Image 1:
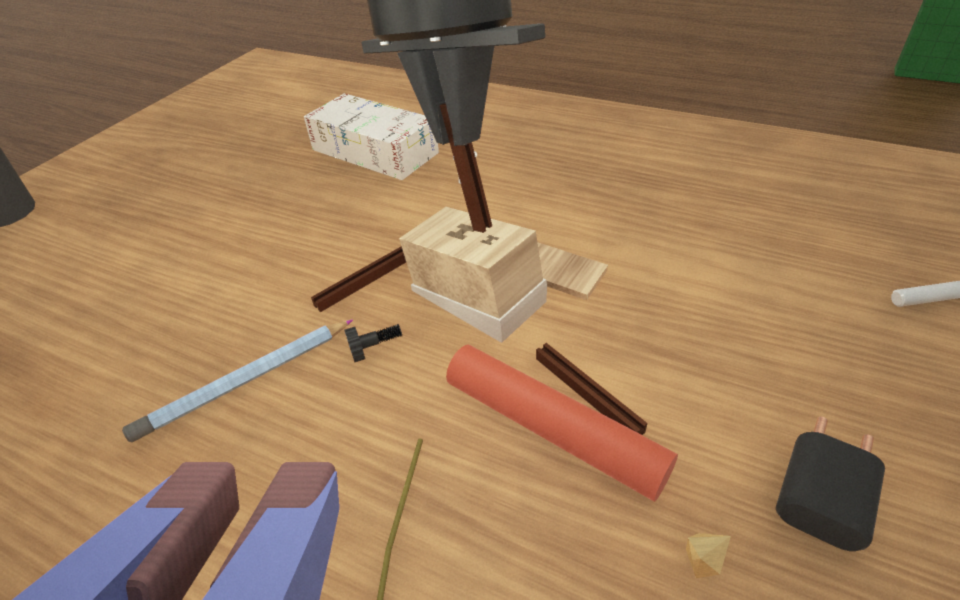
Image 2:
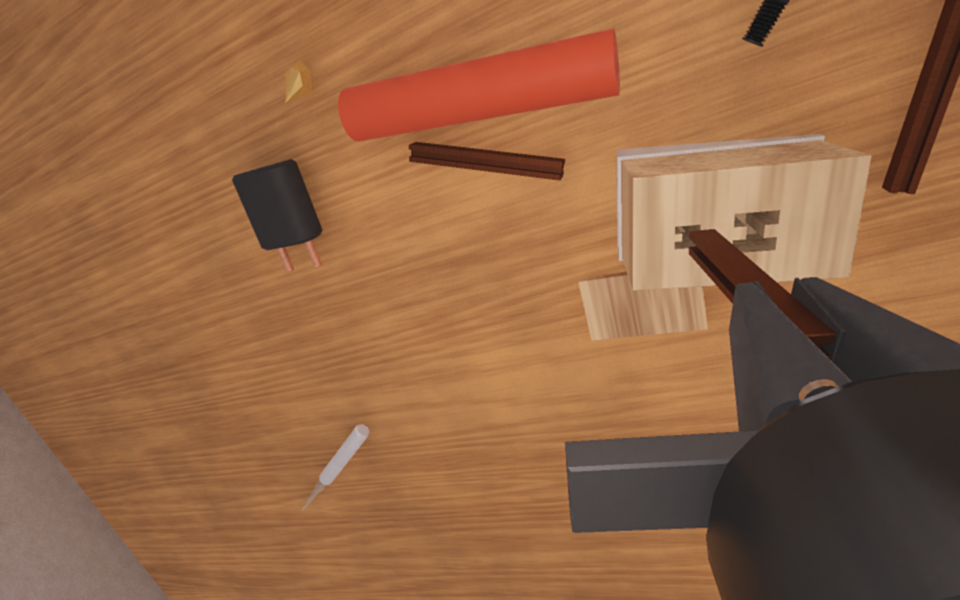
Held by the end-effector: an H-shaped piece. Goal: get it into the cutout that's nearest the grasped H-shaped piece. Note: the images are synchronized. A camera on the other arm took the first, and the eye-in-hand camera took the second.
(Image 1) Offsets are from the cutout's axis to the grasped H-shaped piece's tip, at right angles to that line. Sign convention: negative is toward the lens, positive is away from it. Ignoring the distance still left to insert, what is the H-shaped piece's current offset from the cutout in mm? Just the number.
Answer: 1.5
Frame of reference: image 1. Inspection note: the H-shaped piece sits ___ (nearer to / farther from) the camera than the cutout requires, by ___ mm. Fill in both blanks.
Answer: Farther from, 1.5 mm
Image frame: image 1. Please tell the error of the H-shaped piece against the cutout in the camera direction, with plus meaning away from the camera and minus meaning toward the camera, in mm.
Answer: +1.5 mm
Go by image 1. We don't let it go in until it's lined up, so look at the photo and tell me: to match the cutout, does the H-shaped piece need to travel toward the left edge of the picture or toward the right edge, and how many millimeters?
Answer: Toward the right edge, 2.4 mm
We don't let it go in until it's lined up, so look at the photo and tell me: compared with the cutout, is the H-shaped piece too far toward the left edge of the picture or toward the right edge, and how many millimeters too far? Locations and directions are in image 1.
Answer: Toward the left edge, 2.4 mm
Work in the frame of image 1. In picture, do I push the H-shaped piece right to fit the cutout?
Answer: Yes
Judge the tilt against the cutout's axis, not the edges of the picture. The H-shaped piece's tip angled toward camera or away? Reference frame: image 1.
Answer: toward
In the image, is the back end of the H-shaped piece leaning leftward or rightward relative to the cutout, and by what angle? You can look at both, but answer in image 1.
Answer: Leftward, 2°
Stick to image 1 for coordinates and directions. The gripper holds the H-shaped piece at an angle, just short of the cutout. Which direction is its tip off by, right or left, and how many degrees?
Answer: Right, 2 degrees
